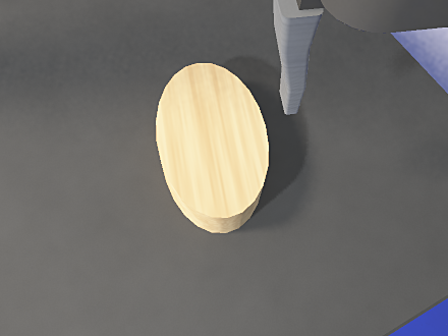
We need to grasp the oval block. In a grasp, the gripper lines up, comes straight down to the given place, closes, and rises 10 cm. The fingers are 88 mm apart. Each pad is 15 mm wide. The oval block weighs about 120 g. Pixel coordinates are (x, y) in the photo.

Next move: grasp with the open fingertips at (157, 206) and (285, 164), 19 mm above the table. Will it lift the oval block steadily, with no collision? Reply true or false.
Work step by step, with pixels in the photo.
Way in: clear.
The fingers overlap it by 11 mm from their tips.
Width at the pads: 63 mm
Once gripped, the pads press on it about 20° from head-on.
Weight: about 120 g
Center of mass: (211, 145), 32 mm horizontally from the middle of where it's gripped
The pads can hold that.
Answer: true
